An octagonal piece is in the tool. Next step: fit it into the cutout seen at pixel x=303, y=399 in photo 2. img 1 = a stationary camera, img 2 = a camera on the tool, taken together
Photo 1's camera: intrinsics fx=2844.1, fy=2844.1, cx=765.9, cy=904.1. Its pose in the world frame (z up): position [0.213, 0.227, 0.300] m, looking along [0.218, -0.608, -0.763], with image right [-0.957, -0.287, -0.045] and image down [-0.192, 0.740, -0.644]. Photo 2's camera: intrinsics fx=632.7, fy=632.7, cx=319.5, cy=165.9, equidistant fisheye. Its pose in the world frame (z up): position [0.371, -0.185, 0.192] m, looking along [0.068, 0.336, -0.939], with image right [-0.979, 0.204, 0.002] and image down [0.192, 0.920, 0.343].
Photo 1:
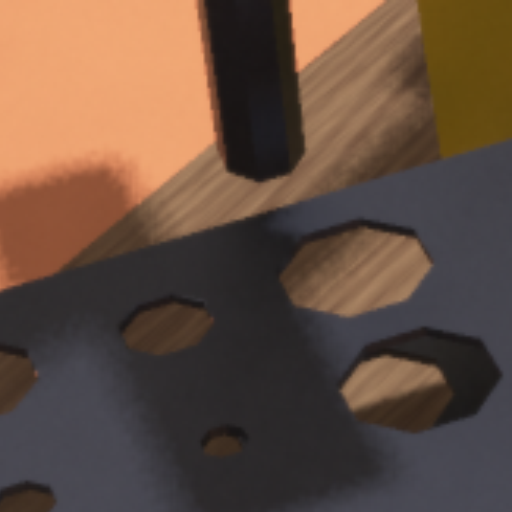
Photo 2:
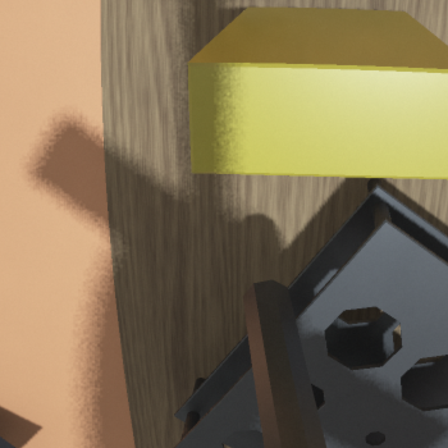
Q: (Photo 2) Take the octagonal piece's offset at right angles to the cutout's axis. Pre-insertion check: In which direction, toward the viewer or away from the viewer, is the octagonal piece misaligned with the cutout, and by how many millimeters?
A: Toward the viewer, 37.1 mm
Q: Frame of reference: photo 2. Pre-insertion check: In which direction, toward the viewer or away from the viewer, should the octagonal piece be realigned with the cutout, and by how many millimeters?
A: Away from the viewer, 37.1 mm
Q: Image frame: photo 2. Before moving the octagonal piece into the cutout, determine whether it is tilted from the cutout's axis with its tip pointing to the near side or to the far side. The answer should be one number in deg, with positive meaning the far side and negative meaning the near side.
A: -5
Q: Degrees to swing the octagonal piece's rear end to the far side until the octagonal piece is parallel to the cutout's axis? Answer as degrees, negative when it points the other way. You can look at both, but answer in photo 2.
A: -5
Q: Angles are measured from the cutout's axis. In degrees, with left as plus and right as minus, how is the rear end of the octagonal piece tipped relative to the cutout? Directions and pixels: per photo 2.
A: -11°
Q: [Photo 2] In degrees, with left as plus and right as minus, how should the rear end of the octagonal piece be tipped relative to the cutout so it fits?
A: +11°
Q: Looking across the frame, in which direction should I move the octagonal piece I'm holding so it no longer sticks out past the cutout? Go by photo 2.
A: To the right.
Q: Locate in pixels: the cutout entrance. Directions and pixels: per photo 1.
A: (166, 323)
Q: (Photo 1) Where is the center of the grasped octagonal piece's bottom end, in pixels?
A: (261, 150)
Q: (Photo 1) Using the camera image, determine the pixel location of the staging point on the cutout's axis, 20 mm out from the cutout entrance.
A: (136, 208)
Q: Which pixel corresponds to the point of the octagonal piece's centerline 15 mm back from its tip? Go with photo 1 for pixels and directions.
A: (252, 76)
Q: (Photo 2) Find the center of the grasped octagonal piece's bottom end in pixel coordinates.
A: (266, 299)
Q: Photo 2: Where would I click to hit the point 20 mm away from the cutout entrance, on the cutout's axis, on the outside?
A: (302, 445)
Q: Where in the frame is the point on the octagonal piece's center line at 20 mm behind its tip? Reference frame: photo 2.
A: (276, 348)
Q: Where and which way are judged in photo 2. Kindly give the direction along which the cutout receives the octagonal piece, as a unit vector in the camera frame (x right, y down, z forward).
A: [0.00, -0.34, 0.94]
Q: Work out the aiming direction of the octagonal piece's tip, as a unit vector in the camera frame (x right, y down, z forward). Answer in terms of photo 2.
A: [-0.18, -0.43, 0.88]
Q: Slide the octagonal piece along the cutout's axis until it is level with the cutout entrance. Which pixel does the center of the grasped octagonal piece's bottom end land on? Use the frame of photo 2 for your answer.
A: (267, 294)
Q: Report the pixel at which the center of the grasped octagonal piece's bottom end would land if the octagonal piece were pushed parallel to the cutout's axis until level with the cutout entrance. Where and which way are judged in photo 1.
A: (264, 164)
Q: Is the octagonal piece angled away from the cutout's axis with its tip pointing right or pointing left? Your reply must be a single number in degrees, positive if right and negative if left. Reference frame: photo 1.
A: -3
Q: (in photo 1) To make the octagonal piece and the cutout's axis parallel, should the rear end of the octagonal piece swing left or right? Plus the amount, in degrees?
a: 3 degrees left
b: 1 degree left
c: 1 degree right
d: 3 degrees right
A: a
